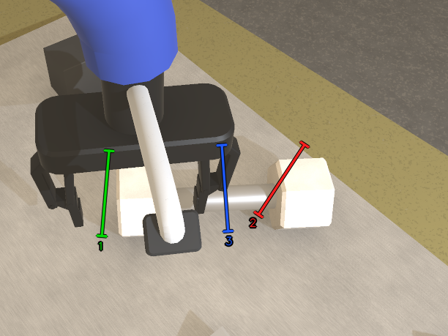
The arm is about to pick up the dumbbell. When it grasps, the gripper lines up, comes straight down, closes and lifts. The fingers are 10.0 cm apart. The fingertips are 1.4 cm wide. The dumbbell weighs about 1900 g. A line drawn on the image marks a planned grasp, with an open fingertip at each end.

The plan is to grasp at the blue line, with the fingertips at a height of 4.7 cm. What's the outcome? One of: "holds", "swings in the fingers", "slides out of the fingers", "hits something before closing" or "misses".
misses
